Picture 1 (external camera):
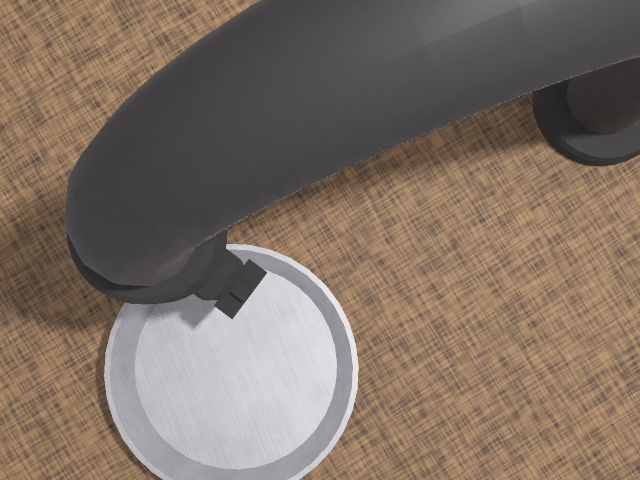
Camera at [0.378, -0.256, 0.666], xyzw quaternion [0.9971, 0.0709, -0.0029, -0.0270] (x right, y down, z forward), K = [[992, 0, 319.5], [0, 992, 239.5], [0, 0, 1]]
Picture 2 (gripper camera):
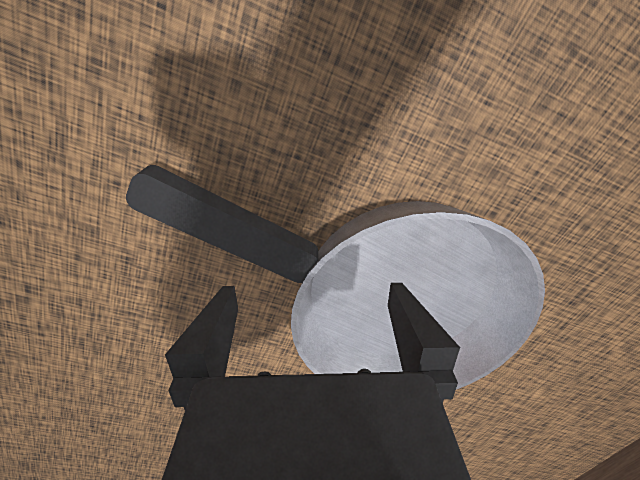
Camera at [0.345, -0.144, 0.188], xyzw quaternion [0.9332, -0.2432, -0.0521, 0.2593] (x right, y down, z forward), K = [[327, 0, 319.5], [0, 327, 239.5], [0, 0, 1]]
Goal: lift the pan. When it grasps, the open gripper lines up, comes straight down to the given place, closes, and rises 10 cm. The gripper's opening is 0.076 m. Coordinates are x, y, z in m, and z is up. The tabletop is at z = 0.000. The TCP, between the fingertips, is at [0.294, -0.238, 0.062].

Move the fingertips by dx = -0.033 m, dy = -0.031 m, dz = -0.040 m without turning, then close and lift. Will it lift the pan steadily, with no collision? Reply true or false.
false

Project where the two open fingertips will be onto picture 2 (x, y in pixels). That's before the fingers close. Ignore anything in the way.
[235, 307] and [348, 304]

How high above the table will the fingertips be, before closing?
0.022 m

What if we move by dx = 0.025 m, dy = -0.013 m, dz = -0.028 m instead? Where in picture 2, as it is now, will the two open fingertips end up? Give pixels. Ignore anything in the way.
[294, 263] and [427, 261]

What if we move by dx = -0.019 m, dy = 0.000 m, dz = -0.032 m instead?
[220, 274] and [348, 271]

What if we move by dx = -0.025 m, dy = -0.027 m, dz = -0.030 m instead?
[239, 310] and [359, 307]
